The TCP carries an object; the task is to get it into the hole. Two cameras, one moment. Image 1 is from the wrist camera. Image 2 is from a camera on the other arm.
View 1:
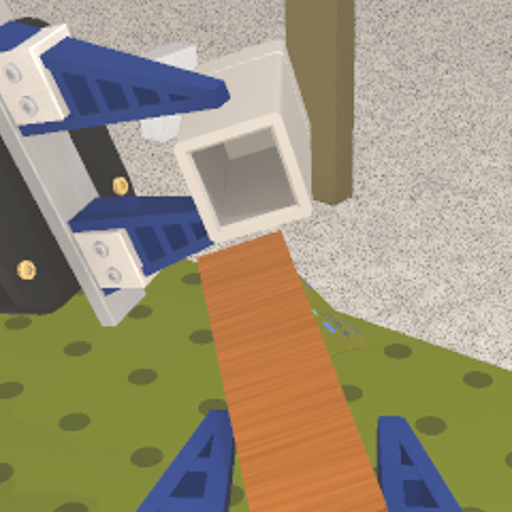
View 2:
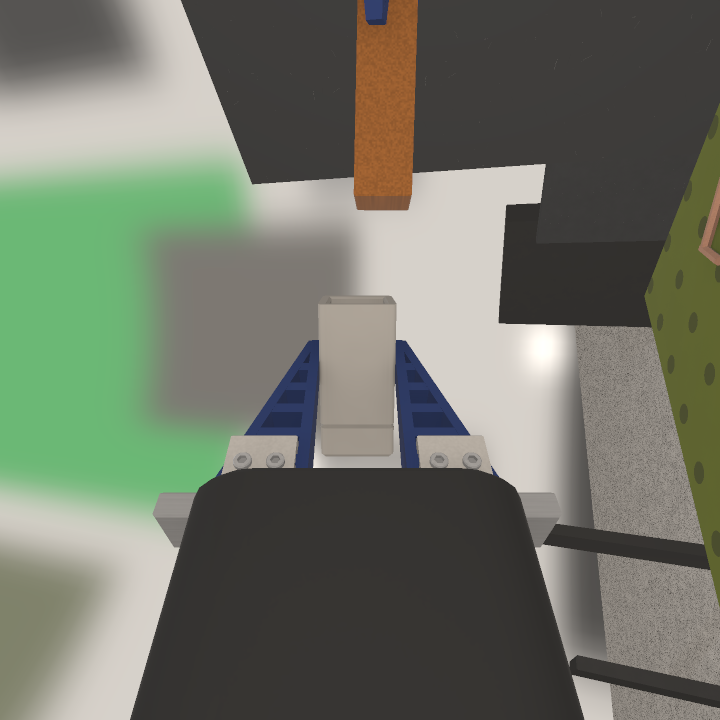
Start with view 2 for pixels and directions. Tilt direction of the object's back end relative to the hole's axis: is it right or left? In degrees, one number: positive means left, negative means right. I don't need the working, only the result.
-1
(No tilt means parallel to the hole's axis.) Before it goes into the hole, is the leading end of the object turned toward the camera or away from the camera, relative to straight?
toward
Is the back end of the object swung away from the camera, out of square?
Yes
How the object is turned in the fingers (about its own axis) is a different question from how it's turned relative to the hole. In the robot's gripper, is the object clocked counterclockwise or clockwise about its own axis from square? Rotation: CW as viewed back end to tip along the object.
Counterclockwise
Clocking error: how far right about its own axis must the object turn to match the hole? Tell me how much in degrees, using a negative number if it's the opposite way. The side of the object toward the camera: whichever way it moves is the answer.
3
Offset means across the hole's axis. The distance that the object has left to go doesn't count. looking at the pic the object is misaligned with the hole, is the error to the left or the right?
to the right
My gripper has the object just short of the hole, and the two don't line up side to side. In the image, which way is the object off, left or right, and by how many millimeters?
Right, 8 mm
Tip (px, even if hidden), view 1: (251,280)
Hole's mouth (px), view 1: (244,180)
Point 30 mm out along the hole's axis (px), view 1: (237,246)
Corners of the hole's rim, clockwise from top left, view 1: (190,154), (270,129), (296,206), (220,228)
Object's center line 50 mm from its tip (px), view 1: (294,428)
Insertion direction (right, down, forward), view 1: [-0.01, -0.64, 0.77]
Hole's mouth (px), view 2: (357,299)
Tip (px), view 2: (382,203)
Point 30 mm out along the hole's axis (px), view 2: (357,202)
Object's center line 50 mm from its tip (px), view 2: (386,33)
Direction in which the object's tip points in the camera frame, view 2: [-0.02, 1.00, 0.09]
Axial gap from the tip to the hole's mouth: 30 mm
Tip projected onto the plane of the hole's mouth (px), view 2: (381,299)
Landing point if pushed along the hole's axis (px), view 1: (256,213)
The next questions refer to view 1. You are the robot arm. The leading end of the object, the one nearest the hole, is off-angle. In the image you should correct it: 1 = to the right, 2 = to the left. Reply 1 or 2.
1
